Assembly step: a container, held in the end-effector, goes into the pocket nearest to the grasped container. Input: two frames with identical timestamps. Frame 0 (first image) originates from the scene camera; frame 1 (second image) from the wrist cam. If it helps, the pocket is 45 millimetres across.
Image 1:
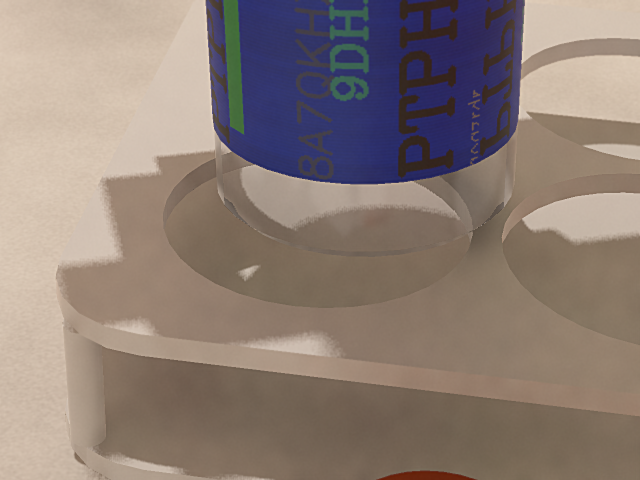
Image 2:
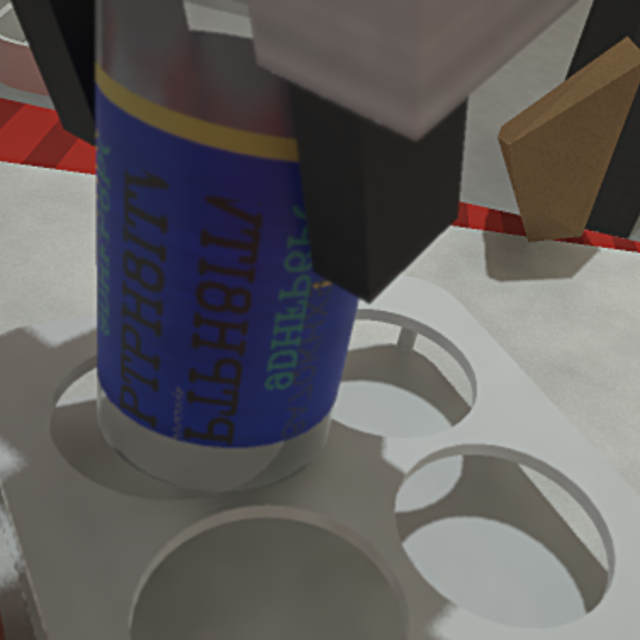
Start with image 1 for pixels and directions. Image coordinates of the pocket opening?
[318, 216]

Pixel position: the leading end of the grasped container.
[365, 188]

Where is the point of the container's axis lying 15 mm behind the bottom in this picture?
[364, 95]

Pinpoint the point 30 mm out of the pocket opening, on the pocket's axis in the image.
[327, 28]

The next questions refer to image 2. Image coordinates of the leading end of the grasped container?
[216, 419]

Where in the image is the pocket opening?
[173, 412]

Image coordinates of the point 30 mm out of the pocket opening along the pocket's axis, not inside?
[178, 287]

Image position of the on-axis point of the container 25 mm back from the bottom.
[229, 311]

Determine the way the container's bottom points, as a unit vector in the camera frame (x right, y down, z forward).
[-0.24, 0.77, 0.59]

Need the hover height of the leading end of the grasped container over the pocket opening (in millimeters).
1.7

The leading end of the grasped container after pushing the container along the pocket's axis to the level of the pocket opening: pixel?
[216, 425]

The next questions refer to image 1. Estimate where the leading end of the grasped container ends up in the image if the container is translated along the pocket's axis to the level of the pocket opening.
[364, 198]

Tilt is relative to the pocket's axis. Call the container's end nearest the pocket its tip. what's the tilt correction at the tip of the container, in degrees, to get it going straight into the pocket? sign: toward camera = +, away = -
-3°

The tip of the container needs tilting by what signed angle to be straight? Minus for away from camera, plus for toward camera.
-3°

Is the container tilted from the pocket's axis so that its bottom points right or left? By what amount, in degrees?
3° right

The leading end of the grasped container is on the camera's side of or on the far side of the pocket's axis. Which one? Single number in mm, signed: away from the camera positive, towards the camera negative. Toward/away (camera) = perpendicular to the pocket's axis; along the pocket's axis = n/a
5.9

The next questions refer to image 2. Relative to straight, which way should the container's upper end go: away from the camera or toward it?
Its upper end should go toward the camera.

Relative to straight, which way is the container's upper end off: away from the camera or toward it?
Its upper end is off away from the camera.

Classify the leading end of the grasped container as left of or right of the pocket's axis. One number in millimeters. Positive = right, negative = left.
8.4

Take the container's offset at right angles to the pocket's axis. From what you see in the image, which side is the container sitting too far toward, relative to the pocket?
The right
